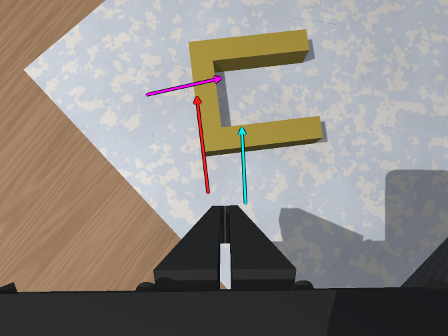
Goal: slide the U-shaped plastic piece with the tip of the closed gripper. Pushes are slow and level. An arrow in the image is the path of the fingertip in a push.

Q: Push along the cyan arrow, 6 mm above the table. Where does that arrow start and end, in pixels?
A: From (245, 203) to (241, 128)

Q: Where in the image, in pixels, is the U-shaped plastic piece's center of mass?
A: (243, 95)

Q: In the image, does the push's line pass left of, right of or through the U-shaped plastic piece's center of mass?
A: Through it

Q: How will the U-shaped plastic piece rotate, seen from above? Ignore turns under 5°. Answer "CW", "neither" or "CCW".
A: neither
